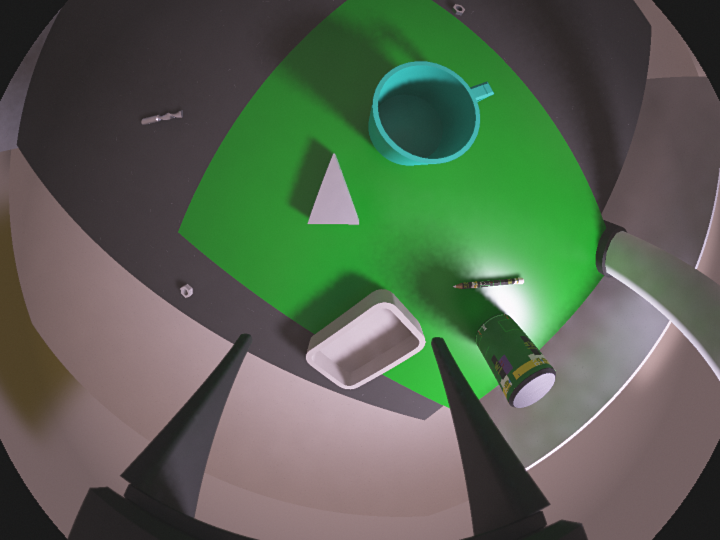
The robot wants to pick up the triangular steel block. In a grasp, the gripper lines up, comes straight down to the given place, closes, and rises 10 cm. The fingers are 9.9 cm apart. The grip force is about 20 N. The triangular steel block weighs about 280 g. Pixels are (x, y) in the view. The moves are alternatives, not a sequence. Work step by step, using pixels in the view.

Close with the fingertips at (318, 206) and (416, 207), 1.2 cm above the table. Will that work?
Way in: a finger hits the triangular steel block at (317, 209).
Answer: No.

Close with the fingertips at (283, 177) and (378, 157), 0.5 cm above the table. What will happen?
Way in: a finger hits the mug at (394, 148).
Answer: A finger hits the mug on the way in.

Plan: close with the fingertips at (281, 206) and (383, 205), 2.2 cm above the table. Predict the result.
Way in: clear.
Between the pads: nothing. They close 0.2 cm short of it.
Answer: The fingers miss it, and close on air.

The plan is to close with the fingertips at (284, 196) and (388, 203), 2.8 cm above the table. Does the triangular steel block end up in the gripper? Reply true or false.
Way in: clear.
Between the pads: nothing. They close 0.8 cm short of it.
Answer: false
